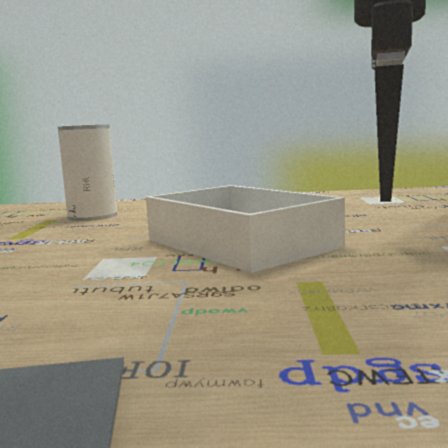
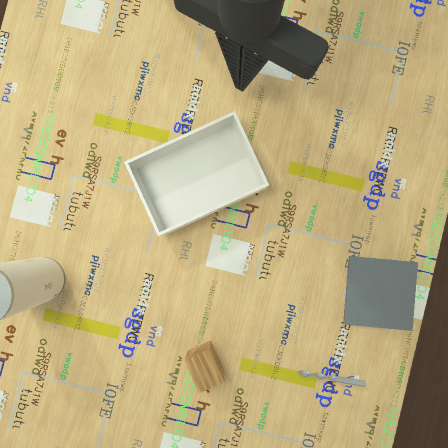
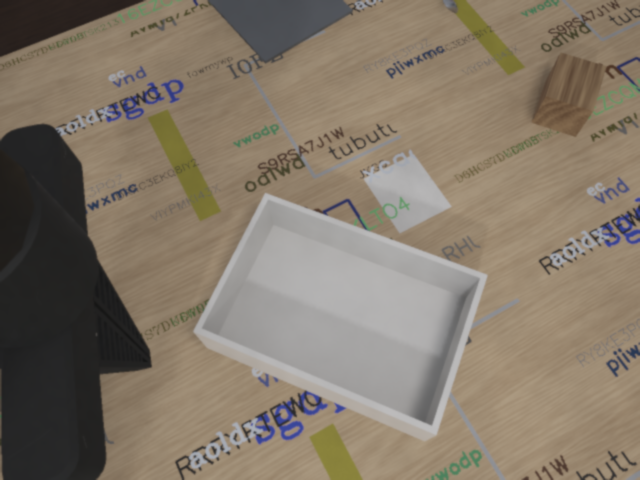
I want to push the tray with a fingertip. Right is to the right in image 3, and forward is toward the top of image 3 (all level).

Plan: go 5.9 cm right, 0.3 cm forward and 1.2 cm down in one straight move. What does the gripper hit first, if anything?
The tray
